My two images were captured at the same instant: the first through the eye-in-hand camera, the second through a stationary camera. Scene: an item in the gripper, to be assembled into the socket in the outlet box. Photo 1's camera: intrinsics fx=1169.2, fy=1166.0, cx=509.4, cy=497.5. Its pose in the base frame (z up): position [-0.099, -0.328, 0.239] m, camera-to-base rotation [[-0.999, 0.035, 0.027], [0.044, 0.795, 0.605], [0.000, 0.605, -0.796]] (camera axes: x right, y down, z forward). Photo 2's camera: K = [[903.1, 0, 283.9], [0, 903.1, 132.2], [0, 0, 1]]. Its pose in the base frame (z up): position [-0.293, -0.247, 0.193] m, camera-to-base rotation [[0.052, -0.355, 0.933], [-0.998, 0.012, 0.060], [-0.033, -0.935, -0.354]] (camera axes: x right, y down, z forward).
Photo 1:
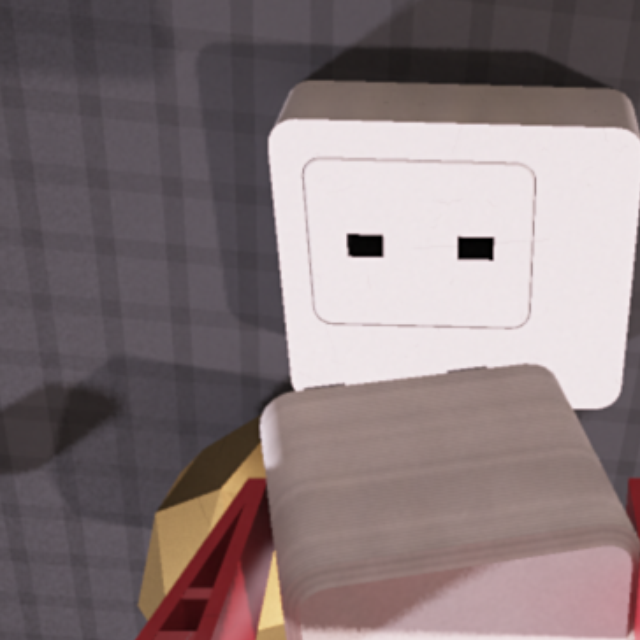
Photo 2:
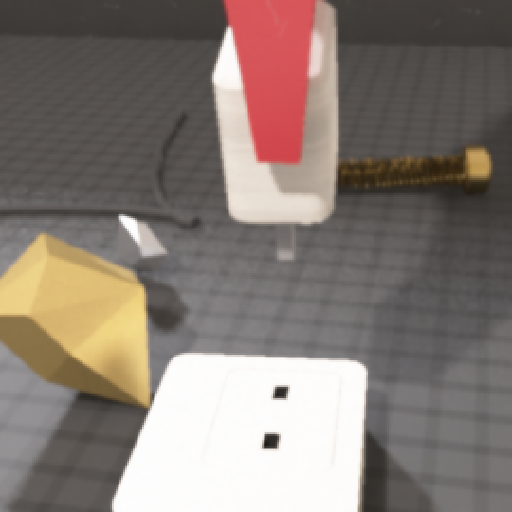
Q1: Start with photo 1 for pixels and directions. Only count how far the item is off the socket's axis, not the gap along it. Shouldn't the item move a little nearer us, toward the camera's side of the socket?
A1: No
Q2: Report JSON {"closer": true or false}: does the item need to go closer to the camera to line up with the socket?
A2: {"closer": false}
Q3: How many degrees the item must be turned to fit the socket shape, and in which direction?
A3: 1.6° clockwise
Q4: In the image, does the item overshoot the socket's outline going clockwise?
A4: No.
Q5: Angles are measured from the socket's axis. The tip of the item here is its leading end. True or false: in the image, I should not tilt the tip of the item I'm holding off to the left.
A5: True
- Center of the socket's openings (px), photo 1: [420, 247]
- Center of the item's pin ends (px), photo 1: [396, 385]
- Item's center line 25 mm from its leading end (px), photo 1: [424, 479]
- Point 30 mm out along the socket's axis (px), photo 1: [410, 319]
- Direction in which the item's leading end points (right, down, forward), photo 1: [-0.23, -0.59, 0.77]
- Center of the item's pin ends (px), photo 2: [290, 225]
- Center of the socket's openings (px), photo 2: [276, 415]
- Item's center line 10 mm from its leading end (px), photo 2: [288, 195]
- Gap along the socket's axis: 62.1 mm
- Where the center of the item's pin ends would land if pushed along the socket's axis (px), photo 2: [296, 417]
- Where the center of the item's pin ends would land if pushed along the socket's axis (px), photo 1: [420, 218]
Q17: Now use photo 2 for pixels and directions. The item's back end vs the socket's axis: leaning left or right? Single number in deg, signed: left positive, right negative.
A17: 1.7
